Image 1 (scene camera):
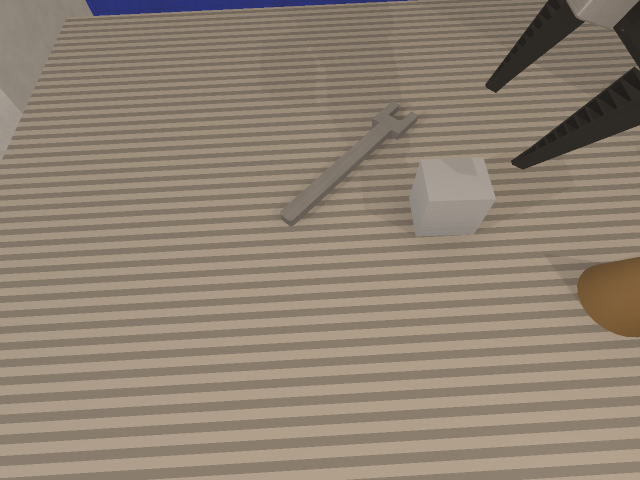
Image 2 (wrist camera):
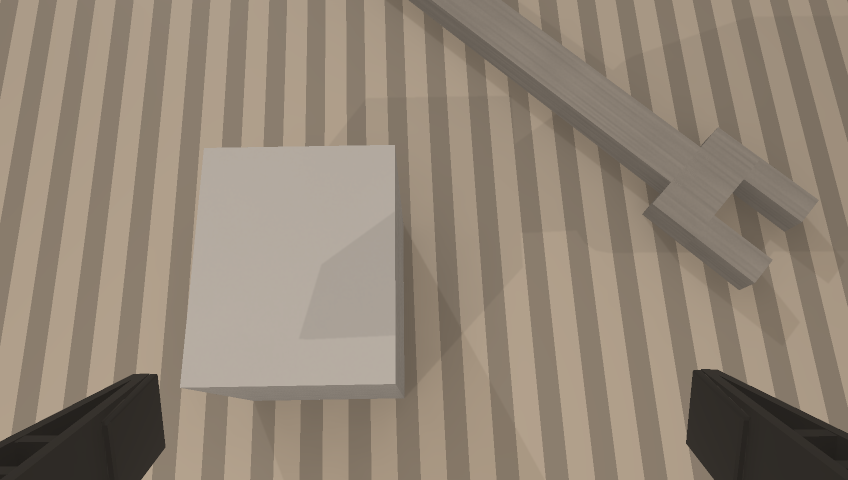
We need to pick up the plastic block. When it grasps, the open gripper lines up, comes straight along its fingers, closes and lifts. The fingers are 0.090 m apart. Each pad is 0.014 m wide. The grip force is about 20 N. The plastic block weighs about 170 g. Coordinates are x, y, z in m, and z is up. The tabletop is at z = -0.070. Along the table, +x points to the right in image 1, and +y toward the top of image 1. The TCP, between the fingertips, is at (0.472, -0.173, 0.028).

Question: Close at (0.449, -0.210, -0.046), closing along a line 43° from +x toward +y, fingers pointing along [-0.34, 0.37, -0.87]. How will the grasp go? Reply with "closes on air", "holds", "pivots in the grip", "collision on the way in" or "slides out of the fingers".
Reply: slides out of the fingers
